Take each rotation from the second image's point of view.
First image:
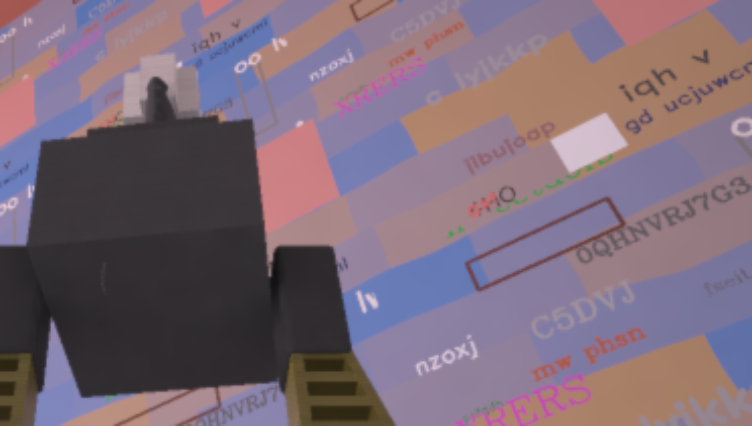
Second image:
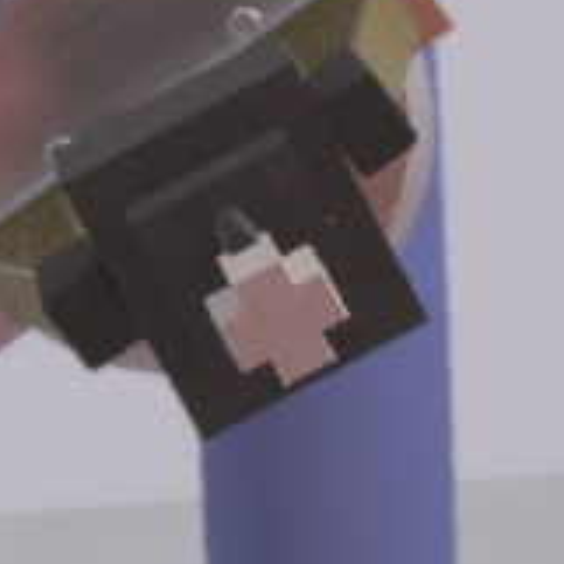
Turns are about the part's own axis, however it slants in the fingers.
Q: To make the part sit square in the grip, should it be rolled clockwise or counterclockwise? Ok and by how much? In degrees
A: Counterclockwise, 8 deg
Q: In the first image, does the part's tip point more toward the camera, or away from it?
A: Away
